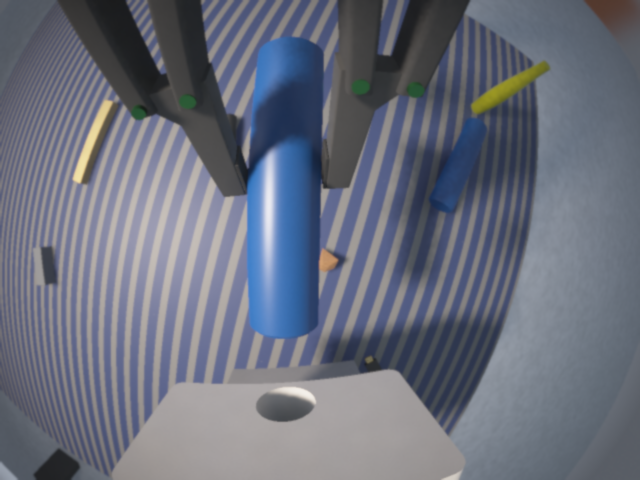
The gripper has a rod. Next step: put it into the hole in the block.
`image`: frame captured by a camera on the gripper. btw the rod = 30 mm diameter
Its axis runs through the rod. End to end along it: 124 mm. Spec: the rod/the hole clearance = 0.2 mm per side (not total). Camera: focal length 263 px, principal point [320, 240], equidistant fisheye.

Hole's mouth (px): [285, 403]
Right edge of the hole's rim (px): [314, 399]
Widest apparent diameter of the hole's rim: 60 px
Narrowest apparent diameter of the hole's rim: 34 px
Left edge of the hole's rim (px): [255, 405]
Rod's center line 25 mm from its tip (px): [283, 270]
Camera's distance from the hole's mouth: 14.2 cm
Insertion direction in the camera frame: [0.07, 1.00, 0.04]
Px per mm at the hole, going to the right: 2.0
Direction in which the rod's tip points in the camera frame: [-0.02, 1.00, 0.10]
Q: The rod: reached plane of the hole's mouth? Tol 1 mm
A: No
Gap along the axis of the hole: 44.8 mm
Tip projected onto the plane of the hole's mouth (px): [294, 405]
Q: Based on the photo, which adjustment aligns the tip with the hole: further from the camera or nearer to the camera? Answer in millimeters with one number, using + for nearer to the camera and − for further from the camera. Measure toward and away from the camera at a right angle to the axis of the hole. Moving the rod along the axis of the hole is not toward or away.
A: -3.1
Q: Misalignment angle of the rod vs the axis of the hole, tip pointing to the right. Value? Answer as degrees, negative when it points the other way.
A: -5
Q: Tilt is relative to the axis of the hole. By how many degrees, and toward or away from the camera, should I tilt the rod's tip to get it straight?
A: 4 degrees, toward the camera.
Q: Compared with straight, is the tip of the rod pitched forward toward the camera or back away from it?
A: The tip is pitched back away from the camera.
